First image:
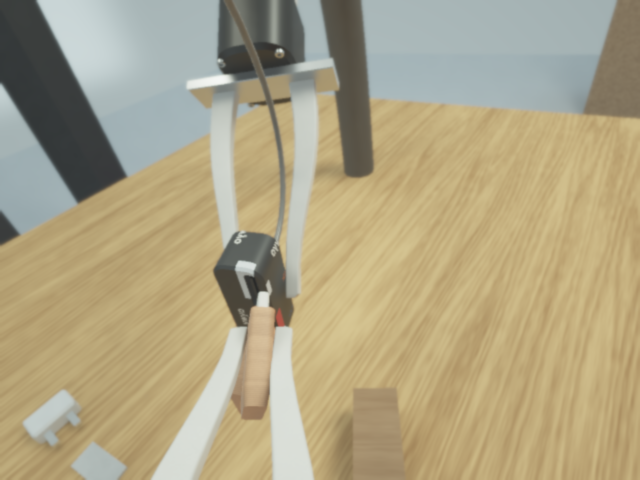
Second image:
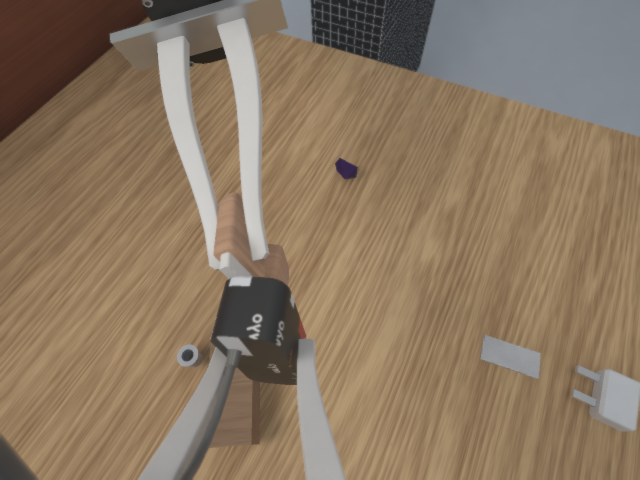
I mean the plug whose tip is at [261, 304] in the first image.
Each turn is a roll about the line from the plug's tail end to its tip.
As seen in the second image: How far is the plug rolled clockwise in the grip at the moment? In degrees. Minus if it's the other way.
-11
